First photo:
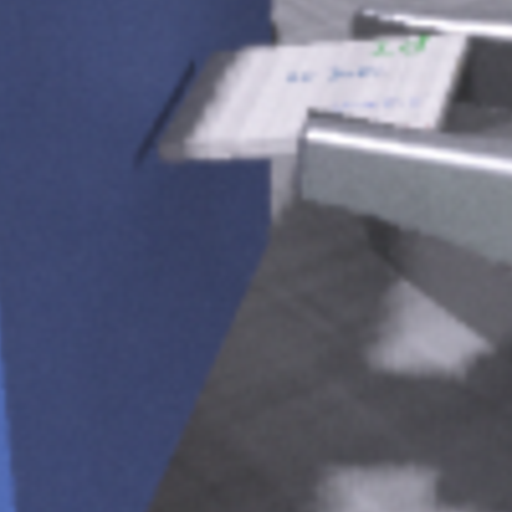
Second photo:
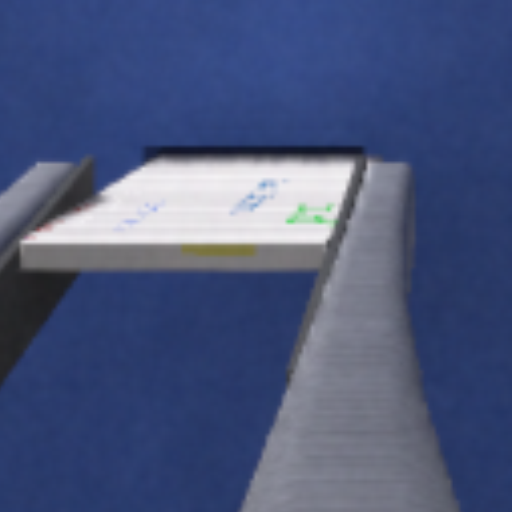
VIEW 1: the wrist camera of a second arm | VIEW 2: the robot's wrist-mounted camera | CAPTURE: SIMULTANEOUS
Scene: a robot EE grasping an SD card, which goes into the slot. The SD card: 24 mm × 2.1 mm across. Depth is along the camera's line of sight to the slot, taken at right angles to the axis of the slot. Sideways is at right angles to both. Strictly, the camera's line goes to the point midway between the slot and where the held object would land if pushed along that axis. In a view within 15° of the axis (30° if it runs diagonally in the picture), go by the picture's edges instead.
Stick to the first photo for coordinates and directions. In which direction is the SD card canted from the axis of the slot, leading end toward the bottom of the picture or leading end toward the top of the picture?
Down

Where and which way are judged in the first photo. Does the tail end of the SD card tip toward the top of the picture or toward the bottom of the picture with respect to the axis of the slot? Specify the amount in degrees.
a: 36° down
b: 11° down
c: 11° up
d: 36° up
c

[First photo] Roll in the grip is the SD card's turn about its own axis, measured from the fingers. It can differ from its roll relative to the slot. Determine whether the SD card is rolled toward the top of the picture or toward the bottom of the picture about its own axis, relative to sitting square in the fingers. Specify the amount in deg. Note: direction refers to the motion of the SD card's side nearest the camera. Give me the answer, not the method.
0°

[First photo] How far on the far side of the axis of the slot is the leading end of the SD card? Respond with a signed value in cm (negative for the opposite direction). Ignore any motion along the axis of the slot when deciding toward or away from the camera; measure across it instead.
0.2

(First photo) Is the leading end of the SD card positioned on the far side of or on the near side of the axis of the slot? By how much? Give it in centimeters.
Far side, 0.2 cm

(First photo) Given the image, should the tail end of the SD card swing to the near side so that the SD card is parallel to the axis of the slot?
No

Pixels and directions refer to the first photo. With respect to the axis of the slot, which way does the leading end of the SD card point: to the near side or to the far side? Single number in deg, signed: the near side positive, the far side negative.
-6
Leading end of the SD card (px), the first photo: (186, 104)
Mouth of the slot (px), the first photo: (166, 112)
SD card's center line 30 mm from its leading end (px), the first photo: (435, 87)
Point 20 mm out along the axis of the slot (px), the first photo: (333, 133)
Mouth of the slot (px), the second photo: (253, 157)
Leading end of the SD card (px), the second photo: (272, 165)
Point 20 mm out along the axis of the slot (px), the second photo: (193, 256)
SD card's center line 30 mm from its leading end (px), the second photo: (180, 248)
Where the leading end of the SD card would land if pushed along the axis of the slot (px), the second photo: (276, 158)
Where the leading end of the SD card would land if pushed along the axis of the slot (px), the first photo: (172, 102)
